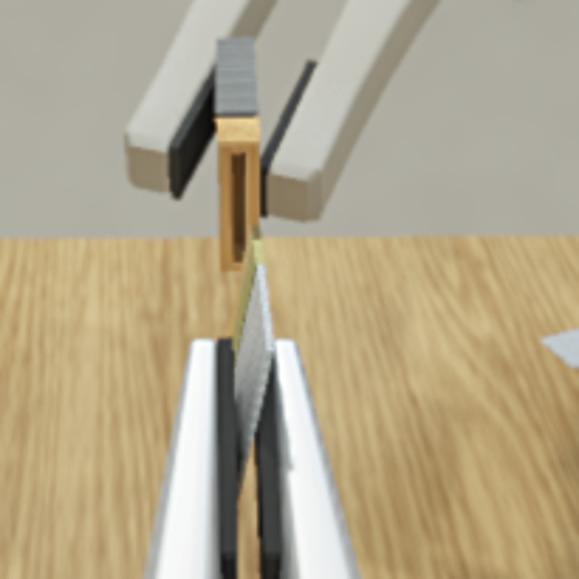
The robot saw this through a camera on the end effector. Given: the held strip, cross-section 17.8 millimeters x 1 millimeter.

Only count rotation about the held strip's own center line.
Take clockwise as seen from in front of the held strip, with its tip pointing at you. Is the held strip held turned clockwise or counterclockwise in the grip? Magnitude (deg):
Counterclockwise, 10°
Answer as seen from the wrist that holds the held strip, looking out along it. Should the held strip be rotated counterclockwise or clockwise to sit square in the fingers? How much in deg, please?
Counterclockwise, 10°
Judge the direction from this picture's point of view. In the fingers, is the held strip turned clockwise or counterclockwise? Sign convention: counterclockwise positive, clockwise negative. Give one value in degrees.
-10
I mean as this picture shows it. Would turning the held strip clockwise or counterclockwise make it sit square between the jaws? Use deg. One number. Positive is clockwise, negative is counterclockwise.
-10
